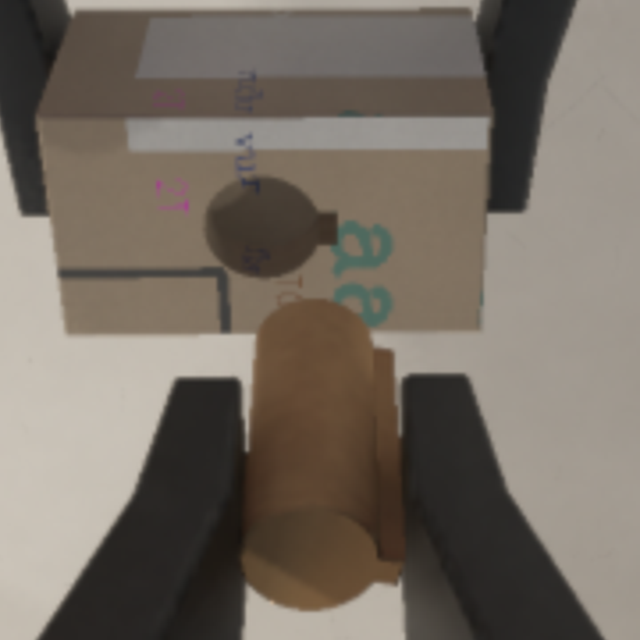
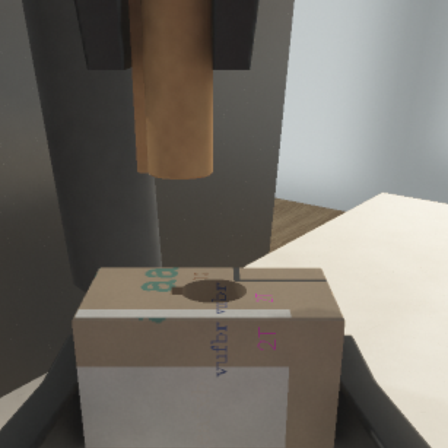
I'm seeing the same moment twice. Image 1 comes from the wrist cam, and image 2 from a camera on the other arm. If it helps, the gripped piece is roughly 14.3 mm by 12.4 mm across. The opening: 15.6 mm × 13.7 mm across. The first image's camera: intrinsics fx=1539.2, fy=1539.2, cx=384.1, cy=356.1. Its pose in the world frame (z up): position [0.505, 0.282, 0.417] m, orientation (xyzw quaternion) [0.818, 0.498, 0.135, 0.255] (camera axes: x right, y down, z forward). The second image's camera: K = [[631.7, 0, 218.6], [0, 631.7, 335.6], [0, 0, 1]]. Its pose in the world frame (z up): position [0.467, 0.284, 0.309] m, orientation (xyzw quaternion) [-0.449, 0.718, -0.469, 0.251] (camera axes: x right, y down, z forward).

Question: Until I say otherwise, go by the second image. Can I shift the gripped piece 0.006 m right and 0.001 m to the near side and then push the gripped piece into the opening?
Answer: No. Turn the gripped piece 13 degrees counterclockwise, as seen from its back end. Then make that move, and slide it straight in.
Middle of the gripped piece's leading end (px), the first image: (313, 347)
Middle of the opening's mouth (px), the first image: (262, 228)
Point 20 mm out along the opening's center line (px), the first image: (255, 321)
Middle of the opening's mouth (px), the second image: (213, 290)
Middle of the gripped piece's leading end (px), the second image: (180, 173)
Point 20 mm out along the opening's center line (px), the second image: (213, 193)
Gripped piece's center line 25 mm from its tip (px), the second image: (177, 27)
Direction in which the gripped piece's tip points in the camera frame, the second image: [0.00, 0.91, 0.42]
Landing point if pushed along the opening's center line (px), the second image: (183, 289)
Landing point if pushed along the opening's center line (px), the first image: (315, 234)
